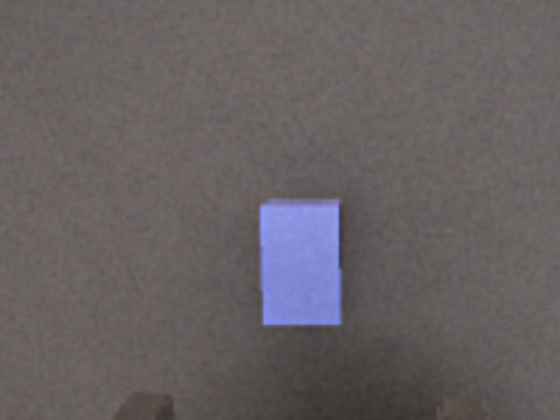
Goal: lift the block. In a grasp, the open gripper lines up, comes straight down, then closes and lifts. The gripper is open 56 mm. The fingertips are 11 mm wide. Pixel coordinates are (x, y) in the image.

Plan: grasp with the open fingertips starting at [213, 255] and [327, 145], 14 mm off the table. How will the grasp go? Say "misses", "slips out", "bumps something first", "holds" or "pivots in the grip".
slips out
